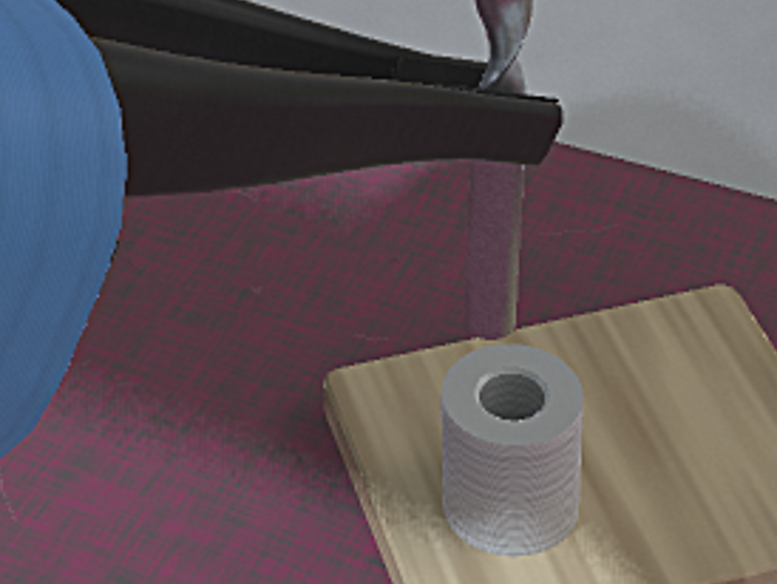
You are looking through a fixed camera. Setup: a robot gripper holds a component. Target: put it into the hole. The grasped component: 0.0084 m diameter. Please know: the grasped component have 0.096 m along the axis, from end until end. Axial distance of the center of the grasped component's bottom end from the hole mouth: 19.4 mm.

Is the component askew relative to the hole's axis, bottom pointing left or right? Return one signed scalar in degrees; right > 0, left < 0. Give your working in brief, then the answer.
Bottom at x=489, y=323
50 mm back along its center line: x=499, y=106
If it were straight, that would be at x=491, y=84
The difference has a component of 8.1 px right
At about 6.62 px/mm, that's 8.1 / 6.62 = 1.2 mm
Its upper end leans asin(1.2 / 50) = 1° that way, so its bottom points left
Answer: -1

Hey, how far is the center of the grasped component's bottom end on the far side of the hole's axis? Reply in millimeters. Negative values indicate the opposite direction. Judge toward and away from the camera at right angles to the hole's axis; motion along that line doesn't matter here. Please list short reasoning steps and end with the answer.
Bottom at x=489, y=323, hole at x=512, y=393
Gap along the axis ≈ 19.4 mm
Pushed straight in, it lands at x=489, y=407
Its miss has a component of 14.6 px to the near side
Scale that way ≈ 4.24 px/mm
Offset = 14.6 / 4.24 = 3.4 mm
Answer: -3.4

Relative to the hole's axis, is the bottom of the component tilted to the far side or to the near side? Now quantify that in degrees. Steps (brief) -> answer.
Bottom at x=489, y=323
50 mm back along its center line: x=499, y=106
If it were straight, that would be at x=491, y=84
The difference has a component of 21.1 px to the near side
At about 4.03 px/mm, that's 21.1 / 4.03 = 5.2 mm
Its upper end leans asin(5.2 / 50) = 6° that way, so its bottom points to the far side
Answer: 6 degrees to the far side

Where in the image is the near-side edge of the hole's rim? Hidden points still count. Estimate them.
x=511, y=417

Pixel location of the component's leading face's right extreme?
x=510, y=324

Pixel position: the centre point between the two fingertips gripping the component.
x=526, y=115

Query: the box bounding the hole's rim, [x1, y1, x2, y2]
[479, 370, 544, 417]

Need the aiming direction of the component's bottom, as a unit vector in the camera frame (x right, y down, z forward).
[0.06, 0.77, 0.64]

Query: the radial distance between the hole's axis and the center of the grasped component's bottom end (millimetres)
5.1
